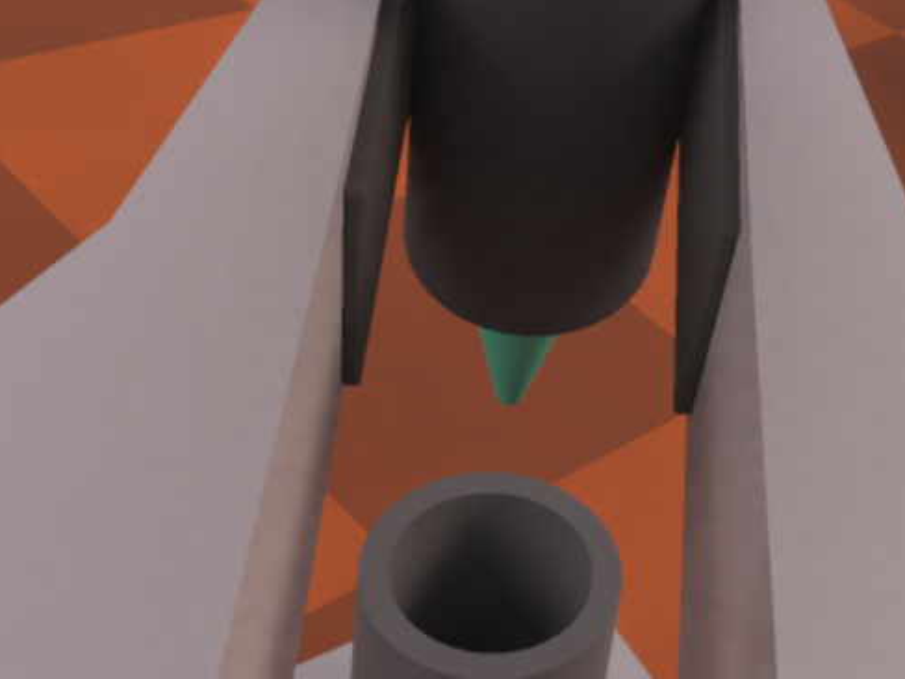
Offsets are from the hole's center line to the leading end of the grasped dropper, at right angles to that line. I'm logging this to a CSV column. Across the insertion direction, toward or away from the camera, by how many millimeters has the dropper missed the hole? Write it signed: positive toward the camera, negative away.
-9

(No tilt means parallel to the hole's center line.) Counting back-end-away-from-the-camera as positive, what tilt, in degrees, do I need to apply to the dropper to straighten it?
14 degrees

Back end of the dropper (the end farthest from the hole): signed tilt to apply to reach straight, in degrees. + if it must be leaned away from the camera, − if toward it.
14°
